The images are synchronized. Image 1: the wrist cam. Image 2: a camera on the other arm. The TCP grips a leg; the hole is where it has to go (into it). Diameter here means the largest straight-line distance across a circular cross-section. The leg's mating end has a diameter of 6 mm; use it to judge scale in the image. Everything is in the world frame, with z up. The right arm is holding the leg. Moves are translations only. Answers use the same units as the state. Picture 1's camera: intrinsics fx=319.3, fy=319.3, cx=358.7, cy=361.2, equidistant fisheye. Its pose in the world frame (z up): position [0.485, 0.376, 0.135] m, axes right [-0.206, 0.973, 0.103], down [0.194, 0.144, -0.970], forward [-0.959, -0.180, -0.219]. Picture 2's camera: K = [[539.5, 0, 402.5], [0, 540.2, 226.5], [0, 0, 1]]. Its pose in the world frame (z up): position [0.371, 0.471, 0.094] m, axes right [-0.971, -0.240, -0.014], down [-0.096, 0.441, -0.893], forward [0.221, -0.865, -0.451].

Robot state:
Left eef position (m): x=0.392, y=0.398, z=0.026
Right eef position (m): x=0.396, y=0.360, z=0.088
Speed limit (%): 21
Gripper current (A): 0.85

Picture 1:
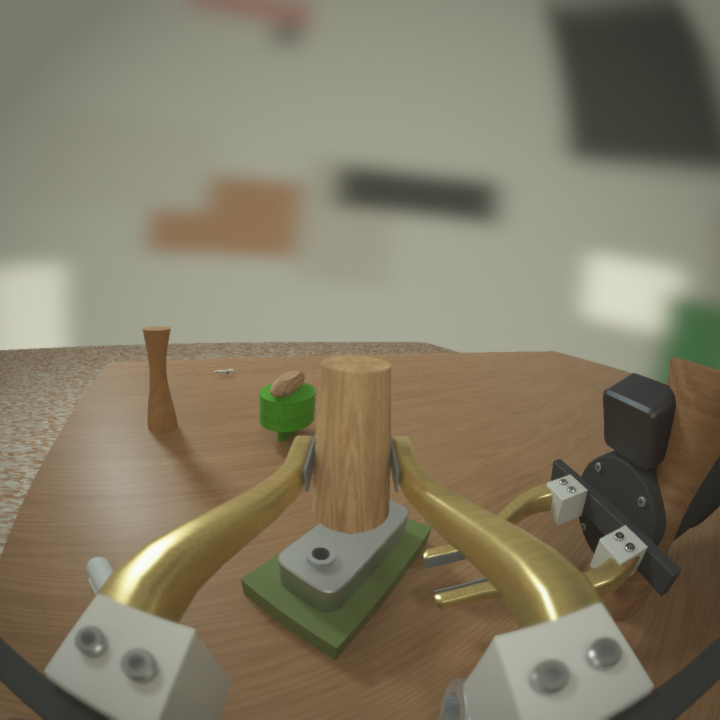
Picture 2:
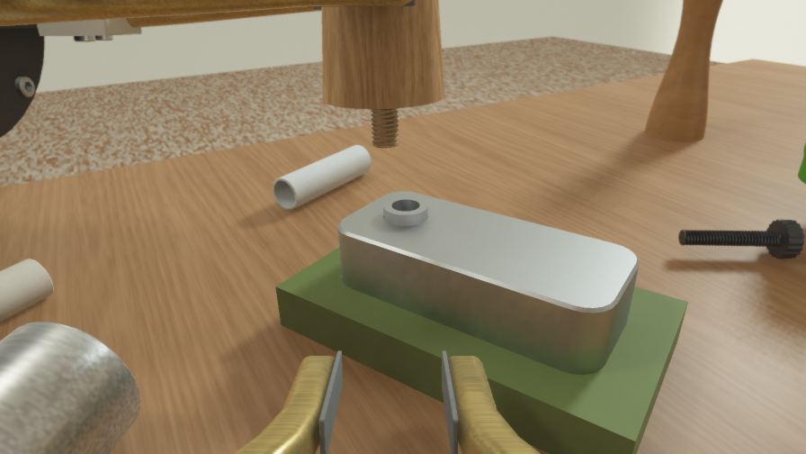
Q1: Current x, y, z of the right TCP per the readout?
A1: x=0.396, y=0.360, z=0.088
